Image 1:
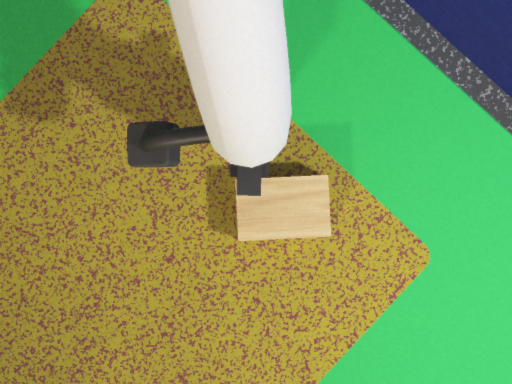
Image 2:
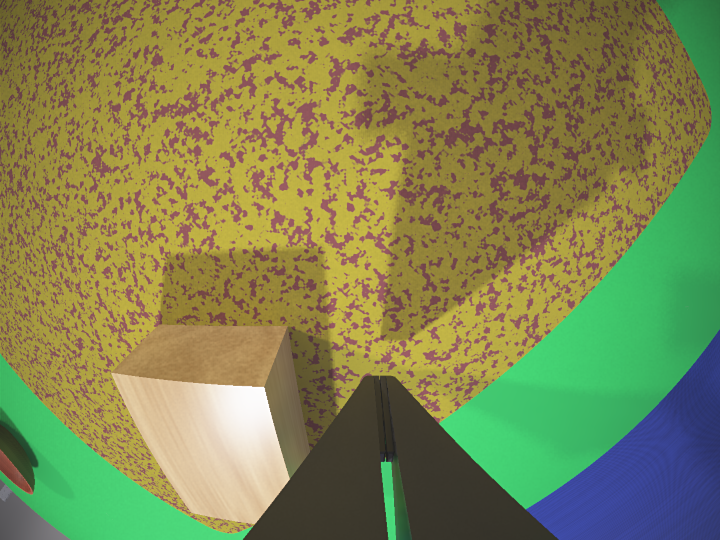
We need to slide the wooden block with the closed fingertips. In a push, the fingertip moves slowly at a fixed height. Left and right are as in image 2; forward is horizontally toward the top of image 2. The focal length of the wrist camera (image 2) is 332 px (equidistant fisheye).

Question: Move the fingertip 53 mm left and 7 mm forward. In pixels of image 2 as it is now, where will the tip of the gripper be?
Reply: [232, 360]

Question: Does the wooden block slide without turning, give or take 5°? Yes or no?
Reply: No

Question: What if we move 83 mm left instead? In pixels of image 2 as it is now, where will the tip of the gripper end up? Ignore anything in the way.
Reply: [167, 367]

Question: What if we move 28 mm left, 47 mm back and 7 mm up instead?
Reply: [309, 471]

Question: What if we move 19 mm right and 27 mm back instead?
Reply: [423, 428]

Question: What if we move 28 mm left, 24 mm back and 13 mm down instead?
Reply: [311, 405]
